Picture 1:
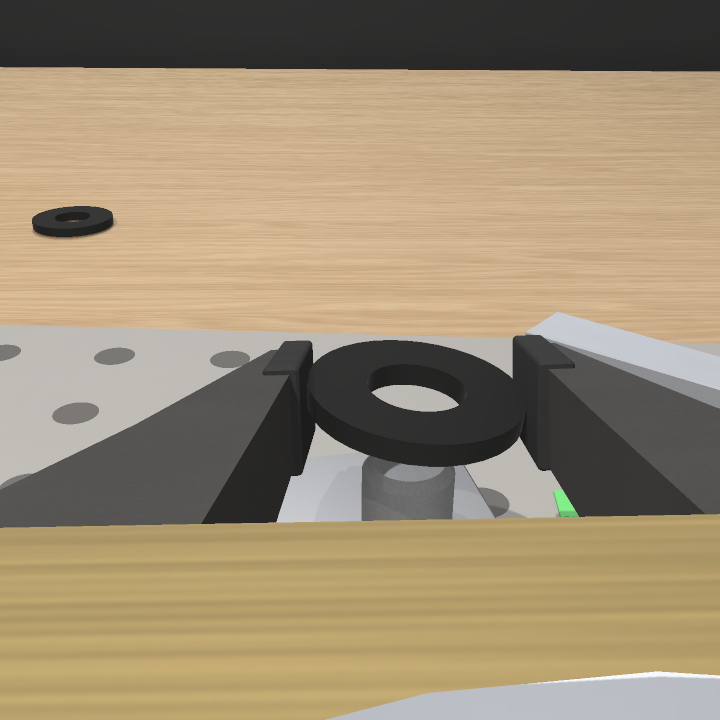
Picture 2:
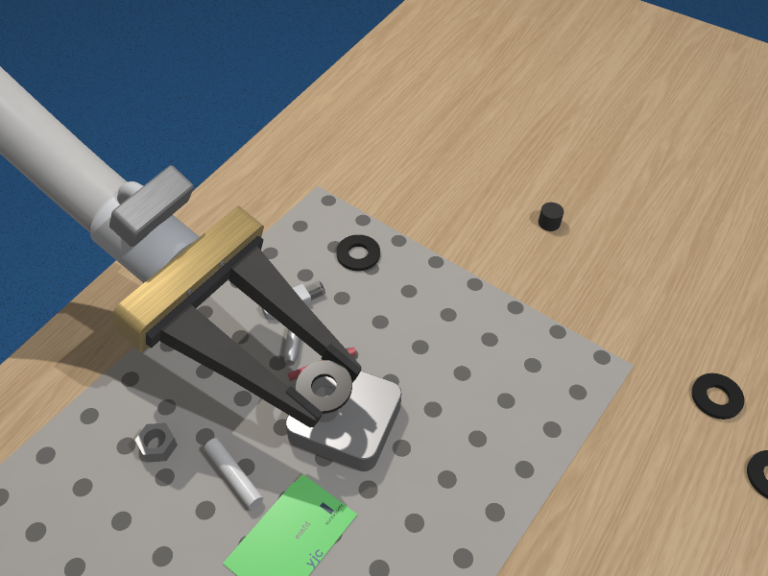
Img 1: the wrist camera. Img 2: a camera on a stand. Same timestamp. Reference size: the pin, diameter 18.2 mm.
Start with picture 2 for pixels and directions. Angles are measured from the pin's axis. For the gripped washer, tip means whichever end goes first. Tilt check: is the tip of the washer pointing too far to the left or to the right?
right
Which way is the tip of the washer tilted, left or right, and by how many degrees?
Right, 3 degrees
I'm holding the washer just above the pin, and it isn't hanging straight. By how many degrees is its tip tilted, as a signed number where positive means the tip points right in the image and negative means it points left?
3°
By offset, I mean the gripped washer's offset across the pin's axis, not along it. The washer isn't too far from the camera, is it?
No, it isn't.
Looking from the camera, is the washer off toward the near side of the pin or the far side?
Near side
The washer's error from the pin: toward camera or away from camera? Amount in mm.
Toward camera, 1 mm.
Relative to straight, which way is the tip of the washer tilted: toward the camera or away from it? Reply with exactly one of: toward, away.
away
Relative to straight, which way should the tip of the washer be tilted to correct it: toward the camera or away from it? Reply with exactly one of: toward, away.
toward
